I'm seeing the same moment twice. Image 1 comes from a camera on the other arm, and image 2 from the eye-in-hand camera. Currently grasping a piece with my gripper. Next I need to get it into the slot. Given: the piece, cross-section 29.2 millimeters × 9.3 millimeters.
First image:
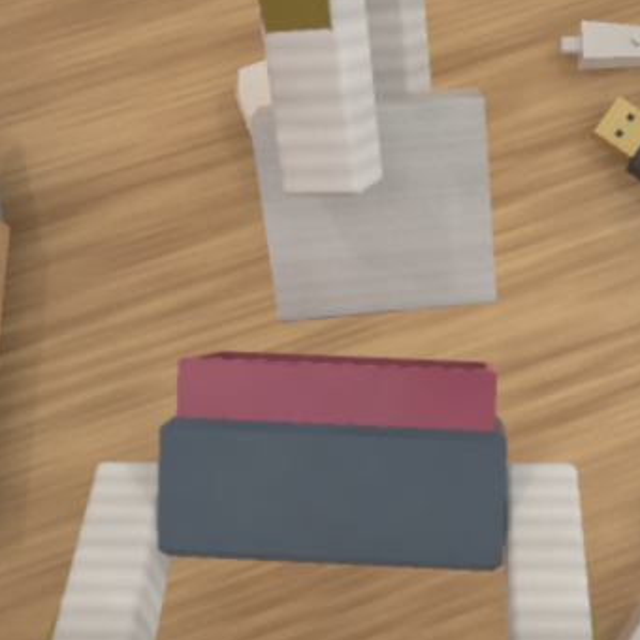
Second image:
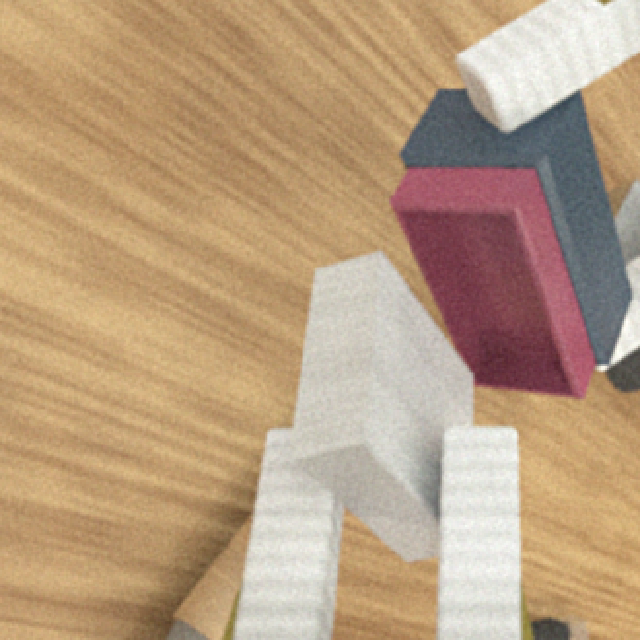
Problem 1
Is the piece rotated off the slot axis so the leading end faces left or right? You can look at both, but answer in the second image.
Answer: left
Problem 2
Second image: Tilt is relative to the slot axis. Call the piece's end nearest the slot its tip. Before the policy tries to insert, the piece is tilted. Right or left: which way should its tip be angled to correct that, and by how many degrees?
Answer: Right, 19 degrees
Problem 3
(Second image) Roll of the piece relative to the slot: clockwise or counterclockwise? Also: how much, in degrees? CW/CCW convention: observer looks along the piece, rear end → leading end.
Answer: counterclockwise, 5 degrees
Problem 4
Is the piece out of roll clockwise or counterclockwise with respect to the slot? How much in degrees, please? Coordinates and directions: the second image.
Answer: counterclockwise, 5 degrees
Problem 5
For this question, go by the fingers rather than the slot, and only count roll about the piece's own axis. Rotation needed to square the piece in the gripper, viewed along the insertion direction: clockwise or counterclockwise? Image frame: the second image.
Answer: Clockwise
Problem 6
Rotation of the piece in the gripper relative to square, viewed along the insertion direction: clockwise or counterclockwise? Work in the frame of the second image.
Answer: Counterclockwise
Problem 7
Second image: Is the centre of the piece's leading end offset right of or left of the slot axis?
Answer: left
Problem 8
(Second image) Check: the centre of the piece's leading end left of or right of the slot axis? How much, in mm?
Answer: left, 10.3 mm
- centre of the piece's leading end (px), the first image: (388, 302)
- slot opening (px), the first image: (347, 360)
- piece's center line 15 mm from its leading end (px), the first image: (377, 196)
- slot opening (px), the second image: (491, 308)
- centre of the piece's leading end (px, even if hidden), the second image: (399, 323)
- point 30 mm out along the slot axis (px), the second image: (407, 490)
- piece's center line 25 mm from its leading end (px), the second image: (388, 489)
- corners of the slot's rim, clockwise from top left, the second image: (398, 210), (510, 214), (573, 394), (476, 383)
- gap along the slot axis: 7.6 mm
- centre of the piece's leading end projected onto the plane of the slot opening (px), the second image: (420, 283)
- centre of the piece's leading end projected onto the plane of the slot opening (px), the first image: (386, 357)
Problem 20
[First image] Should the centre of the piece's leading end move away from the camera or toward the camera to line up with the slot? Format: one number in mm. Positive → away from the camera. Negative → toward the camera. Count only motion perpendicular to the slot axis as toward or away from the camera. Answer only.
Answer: -9.2
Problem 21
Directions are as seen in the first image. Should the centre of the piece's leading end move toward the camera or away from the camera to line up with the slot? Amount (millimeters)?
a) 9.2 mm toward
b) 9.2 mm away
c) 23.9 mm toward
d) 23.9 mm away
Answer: a
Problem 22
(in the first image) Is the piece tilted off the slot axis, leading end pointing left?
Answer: no
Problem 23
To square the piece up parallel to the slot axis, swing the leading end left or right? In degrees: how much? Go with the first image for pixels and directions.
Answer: left, 8 degrees
